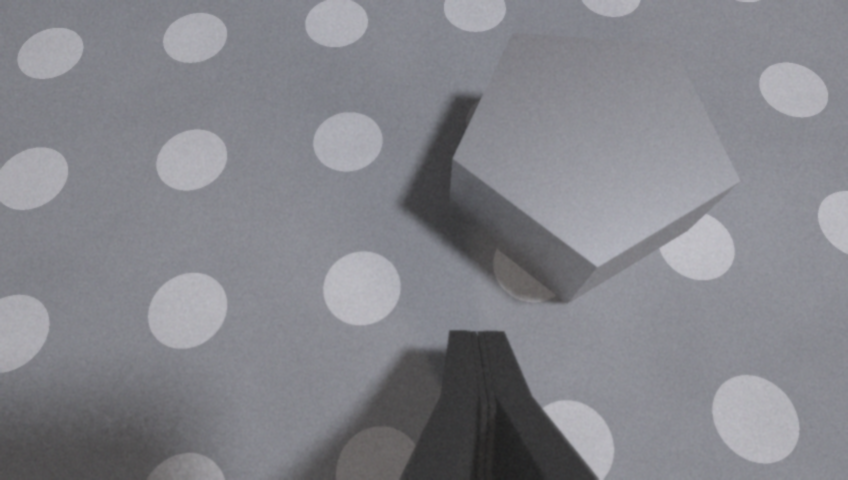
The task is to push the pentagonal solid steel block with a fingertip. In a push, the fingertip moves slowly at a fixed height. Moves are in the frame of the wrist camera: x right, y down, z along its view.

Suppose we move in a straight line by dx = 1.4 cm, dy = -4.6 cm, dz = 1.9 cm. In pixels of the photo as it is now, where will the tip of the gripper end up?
[525, 176]

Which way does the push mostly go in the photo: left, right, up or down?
up

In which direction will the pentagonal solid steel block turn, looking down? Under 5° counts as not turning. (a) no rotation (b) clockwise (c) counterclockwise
b
